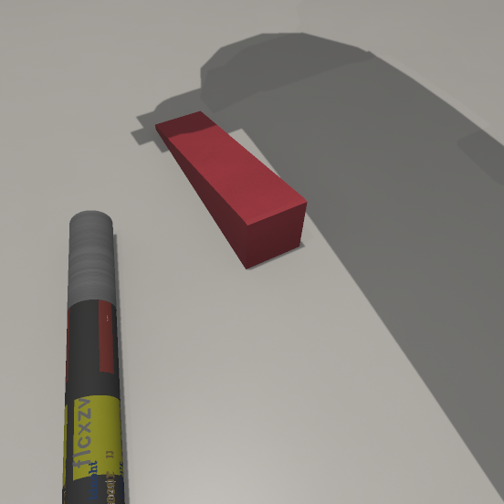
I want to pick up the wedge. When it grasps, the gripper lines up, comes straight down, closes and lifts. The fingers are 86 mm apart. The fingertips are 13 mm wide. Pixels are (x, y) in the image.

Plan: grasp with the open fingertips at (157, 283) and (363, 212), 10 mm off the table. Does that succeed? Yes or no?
Yes
